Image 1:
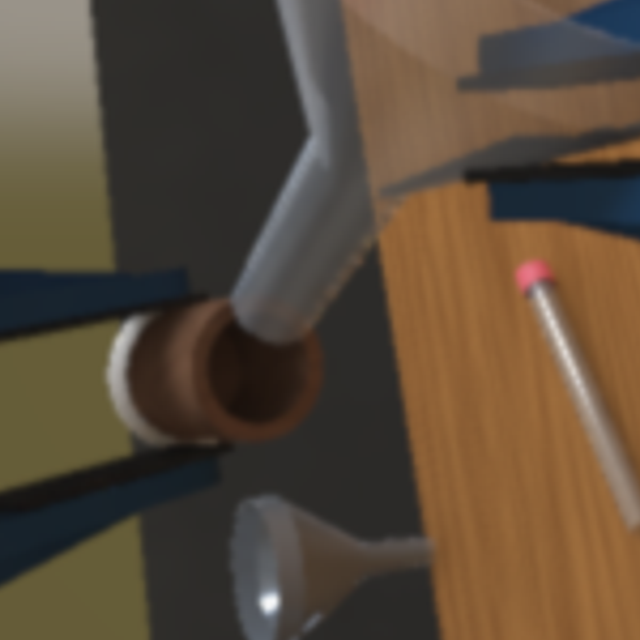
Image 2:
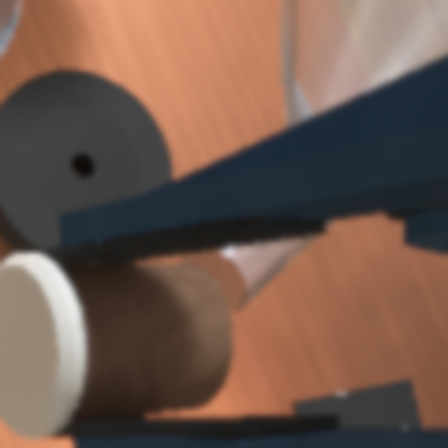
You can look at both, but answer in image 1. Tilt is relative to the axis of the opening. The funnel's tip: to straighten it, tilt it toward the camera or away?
Away, by 3°.

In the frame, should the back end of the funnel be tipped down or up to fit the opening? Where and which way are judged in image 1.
down

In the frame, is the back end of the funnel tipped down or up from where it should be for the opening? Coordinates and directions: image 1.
up

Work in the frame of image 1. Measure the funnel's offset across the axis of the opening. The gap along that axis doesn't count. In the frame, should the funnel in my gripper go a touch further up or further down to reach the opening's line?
down
